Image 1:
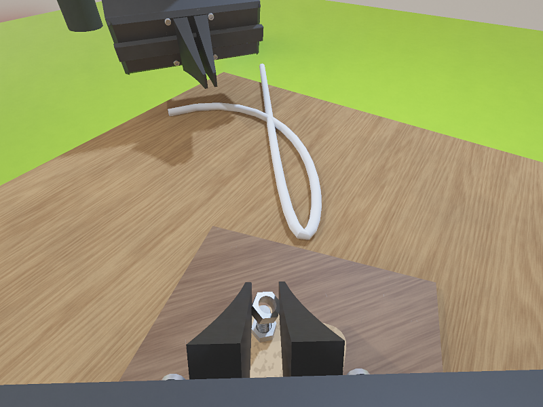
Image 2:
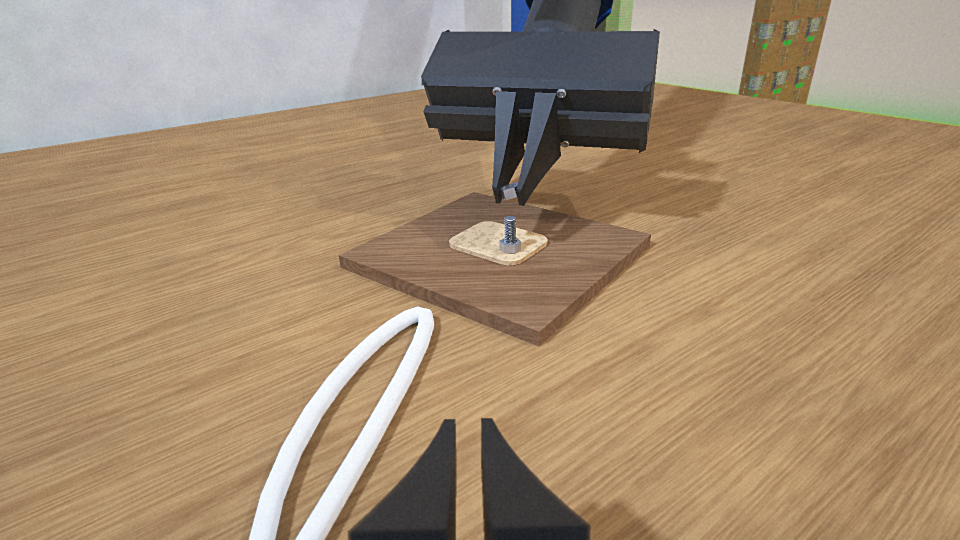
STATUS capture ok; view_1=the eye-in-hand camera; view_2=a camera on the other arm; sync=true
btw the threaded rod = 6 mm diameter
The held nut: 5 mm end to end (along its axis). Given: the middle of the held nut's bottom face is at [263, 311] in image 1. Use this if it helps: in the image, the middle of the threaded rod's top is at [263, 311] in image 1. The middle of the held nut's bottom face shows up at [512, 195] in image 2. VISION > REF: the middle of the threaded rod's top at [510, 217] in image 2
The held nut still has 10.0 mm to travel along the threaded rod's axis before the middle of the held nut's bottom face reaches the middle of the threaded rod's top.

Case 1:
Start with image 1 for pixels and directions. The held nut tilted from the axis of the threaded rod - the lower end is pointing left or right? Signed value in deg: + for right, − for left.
-17
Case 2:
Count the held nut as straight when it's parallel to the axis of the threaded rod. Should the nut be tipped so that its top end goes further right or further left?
left
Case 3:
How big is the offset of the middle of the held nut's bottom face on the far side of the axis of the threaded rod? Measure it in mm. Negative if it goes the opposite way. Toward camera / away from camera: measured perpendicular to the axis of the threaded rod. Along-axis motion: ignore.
-5
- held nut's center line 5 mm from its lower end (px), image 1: [267, 304]
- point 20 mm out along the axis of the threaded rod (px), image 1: [262, 285]
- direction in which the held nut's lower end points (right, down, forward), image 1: [-0.29, 0.69, 0.66]
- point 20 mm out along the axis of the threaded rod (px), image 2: [510, 179]
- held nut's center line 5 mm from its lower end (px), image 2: [509, 186]
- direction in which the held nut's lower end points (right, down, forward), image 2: [0.30, 0.88, 0.36]
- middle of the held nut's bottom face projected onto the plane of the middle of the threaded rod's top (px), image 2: [512, 214]
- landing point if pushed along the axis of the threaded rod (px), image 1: [263, 323]
